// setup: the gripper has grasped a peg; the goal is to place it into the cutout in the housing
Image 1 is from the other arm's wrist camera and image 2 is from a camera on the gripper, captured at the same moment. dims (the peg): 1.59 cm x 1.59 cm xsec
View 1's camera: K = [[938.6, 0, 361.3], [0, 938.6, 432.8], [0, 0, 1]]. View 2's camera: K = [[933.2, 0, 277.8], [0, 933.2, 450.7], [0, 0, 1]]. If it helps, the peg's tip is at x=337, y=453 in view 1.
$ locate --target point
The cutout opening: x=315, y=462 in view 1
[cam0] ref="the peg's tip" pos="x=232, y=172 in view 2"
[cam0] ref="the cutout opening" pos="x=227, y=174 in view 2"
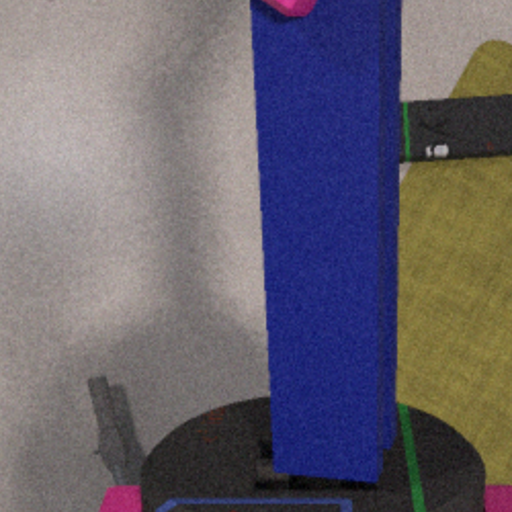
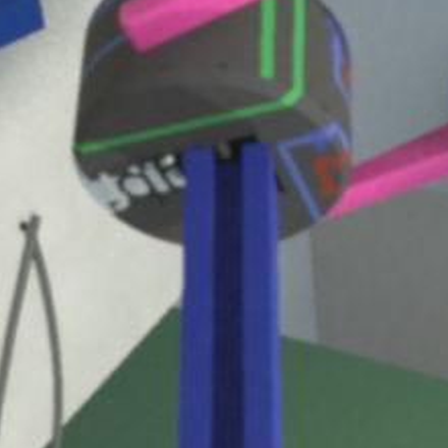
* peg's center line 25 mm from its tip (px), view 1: x=334, y=301
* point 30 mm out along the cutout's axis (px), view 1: x=313, y=280
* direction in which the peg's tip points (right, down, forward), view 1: [0.00, 0.90, 0.44]
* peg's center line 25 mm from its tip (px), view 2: x=232, y=283
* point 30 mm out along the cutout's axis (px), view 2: x=221, y=304
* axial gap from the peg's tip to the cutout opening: 2.8 mm
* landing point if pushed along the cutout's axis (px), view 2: x=233, y=160
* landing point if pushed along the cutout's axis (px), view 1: x=337, y=469
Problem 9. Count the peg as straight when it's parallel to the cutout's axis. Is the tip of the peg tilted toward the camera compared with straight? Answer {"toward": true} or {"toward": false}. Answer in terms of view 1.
{"toward": false}
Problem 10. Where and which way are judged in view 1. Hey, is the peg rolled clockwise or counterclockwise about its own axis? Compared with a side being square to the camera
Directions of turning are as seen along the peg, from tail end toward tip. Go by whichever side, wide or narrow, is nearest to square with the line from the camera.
clockwise
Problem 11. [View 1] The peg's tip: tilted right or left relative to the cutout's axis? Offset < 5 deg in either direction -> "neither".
neither
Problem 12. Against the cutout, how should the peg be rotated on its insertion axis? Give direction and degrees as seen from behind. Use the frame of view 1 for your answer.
Anticlockwise 13°
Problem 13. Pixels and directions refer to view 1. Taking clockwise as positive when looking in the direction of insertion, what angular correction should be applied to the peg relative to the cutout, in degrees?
-13°
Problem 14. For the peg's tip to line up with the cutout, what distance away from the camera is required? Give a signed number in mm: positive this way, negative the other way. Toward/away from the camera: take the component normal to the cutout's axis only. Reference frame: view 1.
2.7
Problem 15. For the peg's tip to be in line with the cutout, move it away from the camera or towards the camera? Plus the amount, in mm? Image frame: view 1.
2.7 mm away
